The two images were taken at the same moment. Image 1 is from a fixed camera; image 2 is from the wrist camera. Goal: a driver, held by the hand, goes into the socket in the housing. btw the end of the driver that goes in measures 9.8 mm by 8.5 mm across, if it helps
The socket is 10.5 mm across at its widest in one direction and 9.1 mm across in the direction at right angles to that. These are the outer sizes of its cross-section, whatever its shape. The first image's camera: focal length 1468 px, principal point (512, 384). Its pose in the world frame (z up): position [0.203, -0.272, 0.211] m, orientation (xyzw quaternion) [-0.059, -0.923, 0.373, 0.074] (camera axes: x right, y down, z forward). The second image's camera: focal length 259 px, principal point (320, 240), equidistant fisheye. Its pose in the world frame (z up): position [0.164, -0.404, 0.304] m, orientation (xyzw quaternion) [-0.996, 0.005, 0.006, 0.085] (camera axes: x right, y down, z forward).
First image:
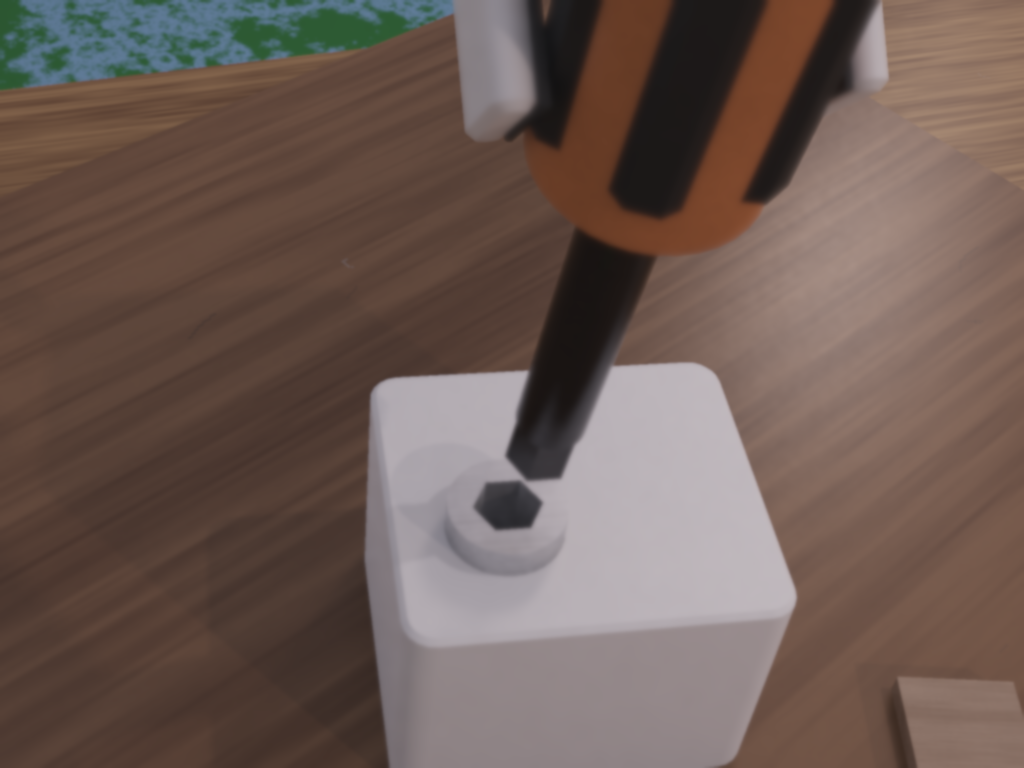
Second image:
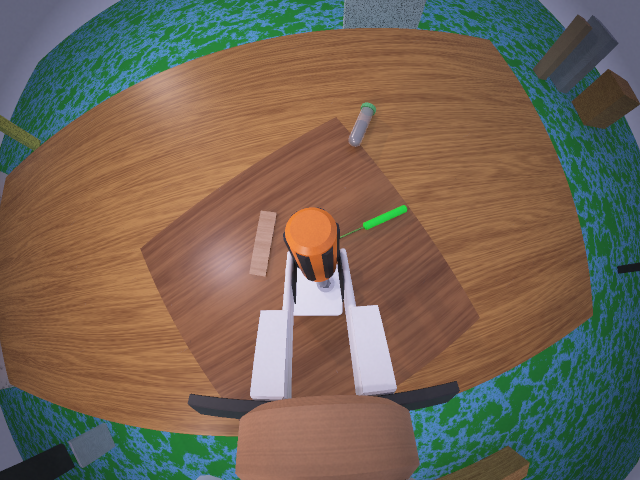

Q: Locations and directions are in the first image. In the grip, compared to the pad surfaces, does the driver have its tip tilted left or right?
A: Left

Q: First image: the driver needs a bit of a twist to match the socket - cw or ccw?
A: cw

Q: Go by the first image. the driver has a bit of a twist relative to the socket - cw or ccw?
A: ccw

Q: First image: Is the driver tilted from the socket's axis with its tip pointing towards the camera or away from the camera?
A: Away

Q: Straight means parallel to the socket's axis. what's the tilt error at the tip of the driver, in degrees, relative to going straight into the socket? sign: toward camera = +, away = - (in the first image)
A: -11°

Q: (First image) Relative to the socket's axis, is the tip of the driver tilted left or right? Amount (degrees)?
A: Left, 6 degrees

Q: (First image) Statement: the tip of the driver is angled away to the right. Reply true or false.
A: false

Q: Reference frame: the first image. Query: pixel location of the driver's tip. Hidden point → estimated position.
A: (537, 455)

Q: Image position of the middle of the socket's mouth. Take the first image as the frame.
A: (508, 504)

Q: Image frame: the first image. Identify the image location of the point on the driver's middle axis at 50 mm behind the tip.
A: (618, 234)

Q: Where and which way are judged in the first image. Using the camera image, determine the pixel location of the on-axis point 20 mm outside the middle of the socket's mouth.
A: (521, 410)

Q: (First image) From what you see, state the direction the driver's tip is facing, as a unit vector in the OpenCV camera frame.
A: [-0.17, 0.53, 0.83]

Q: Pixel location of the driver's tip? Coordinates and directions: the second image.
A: (322, 282)

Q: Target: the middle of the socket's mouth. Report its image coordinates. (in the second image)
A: (325, 283)

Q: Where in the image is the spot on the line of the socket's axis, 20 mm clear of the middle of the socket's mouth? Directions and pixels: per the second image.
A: (325, 283)

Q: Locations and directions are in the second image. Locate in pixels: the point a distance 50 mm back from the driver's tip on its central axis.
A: (319, 269)

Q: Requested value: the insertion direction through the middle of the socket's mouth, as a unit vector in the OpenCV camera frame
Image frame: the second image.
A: [0.01, 0.17, 0.99]

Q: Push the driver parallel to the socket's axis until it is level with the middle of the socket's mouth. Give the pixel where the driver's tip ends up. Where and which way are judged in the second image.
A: (322, 283)

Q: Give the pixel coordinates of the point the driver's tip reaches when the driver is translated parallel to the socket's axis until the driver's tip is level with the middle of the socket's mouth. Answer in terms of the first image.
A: (529, 505)

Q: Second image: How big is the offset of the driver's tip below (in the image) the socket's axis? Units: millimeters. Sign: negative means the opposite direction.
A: -0.4

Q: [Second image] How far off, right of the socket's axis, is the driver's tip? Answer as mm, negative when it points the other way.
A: -3.1

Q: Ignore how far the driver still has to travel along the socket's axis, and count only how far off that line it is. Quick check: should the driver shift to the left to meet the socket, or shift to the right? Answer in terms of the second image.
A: It should shift to the right.

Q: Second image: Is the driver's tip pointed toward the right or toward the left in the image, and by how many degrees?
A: Toward the right, 3°
